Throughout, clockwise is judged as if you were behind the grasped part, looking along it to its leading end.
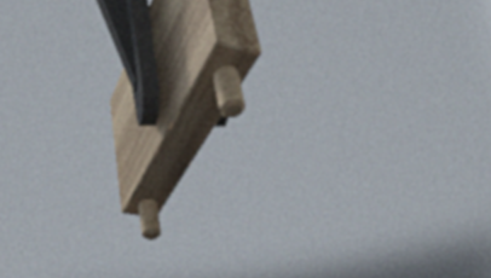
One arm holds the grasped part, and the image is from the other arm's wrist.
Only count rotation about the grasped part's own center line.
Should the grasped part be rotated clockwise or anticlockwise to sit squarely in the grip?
Clockwise

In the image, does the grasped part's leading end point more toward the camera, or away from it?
Toward
